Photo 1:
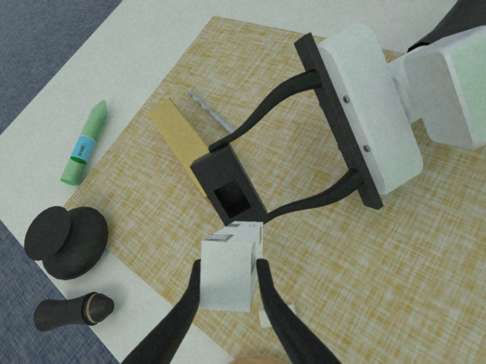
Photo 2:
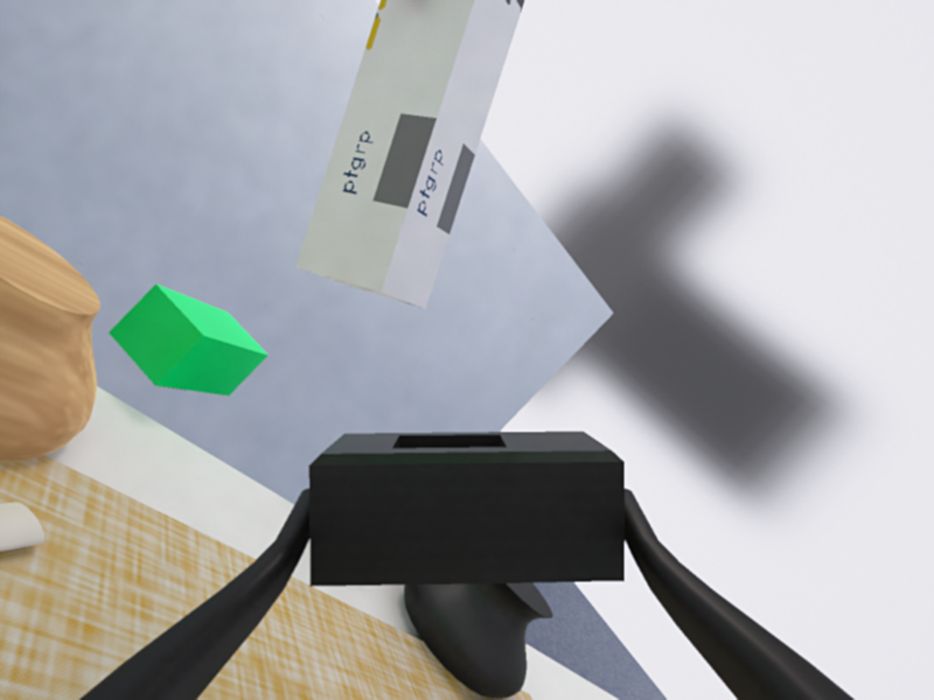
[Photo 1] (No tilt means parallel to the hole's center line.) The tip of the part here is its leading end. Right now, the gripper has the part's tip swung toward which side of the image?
Right

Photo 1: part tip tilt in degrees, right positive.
7

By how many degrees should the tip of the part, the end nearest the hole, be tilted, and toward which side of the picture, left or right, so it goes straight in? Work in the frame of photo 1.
7° to the left

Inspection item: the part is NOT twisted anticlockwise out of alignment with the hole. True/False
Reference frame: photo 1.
True

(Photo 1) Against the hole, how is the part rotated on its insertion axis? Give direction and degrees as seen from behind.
Clockwise 29°

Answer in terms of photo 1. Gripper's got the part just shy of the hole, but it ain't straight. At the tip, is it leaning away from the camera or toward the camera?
Away

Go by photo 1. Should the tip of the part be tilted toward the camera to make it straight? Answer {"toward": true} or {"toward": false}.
{"toward": true}

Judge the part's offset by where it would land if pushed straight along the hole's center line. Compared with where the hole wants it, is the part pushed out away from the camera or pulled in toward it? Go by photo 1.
Pushed out

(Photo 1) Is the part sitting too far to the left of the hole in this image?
No
